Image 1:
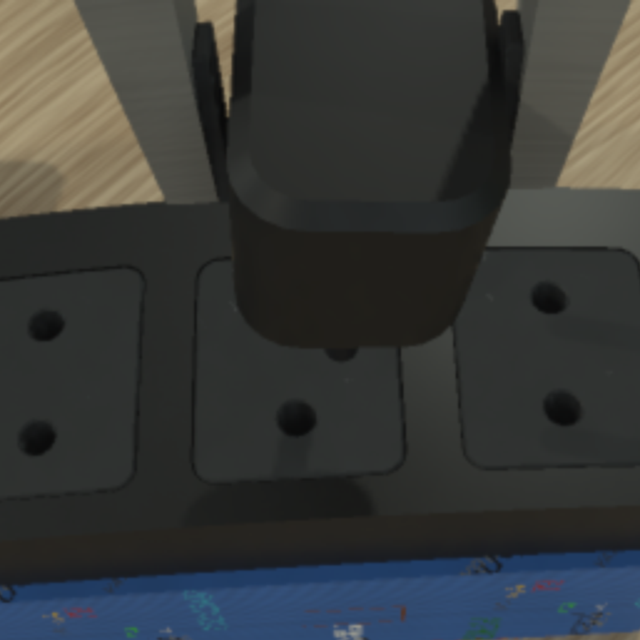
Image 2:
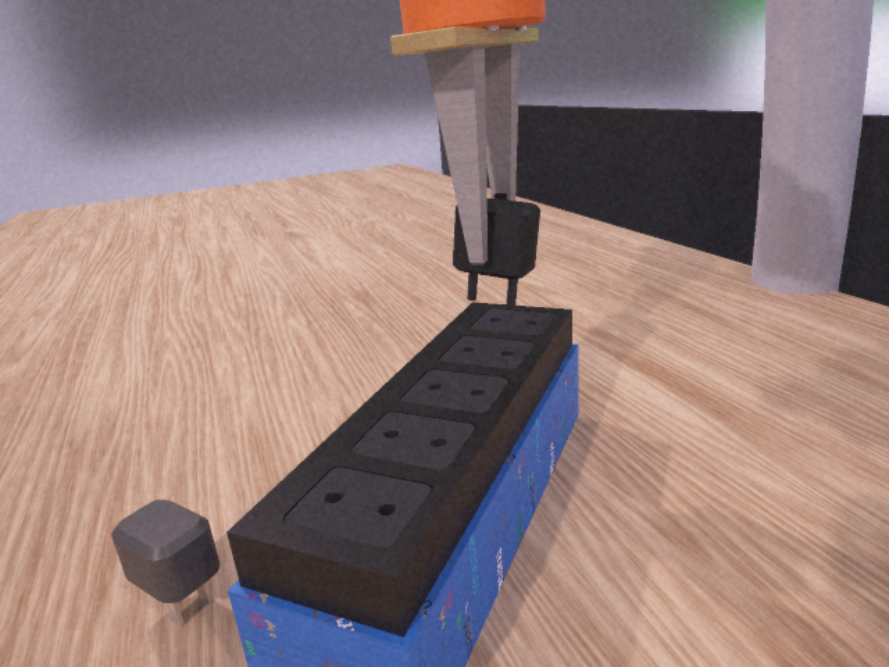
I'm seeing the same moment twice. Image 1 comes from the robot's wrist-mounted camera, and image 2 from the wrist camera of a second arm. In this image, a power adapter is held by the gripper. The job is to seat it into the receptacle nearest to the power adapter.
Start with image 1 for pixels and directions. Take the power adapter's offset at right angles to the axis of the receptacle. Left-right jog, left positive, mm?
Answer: 6.7 mm
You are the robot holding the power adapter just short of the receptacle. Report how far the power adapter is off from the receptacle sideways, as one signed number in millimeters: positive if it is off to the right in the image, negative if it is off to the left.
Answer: +6.7 mm
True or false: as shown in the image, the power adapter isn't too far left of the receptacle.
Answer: True
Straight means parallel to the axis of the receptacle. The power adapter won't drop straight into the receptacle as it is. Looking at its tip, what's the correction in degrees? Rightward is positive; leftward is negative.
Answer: +4°
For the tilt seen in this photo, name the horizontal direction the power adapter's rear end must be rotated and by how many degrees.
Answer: Left, 4°
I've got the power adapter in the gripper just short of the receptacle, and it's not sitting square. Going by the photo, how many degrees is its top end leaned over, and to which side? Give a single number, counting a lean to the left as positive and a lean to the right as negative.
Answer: -4°
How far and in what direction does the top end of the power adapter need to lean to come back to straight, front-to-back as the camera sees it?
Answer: 6° away from the camera
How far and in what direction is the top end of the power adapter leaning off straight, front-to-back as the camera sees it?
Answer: 6° toward the camera
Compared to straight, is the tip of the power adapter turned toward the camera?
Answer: No
